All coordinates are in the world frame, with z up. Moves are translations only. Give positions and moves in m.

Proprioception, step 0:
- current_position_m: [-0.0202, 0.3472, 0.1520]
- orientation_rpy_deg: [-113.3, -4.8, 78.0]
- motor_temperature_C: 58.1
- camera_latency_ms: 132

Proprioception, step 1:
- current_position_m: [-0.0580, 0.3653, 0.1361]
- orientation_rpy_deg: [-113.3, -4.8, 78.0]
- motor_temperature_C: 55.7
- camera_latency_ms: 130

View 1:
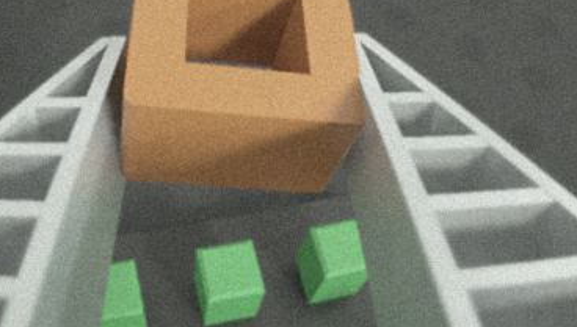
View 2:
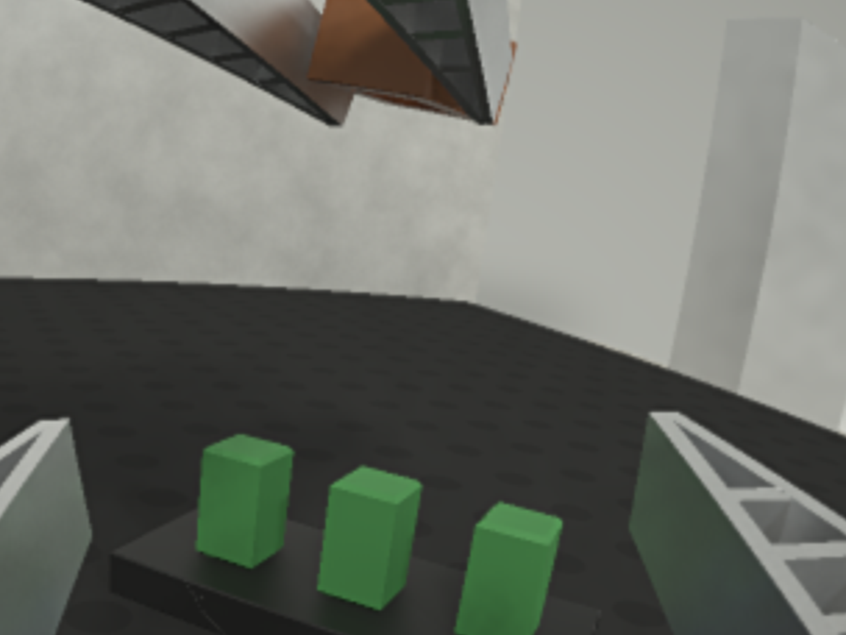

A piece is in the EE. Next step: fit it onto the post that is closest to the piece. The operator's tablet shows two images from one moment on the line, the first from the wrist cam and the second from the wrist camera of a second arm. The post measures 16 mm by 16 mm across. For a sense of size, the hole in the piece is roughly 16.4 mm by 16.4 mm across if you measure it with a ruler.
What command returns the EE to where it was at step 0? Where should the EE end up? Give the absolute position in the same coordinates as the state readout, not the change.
[-0.0202, 0.3472, 0.1520]
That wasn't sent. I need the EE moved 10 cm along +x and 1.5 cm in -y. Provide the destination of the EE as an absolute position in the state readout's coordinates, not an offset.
[0.0420, 0.3503, 0.1361]
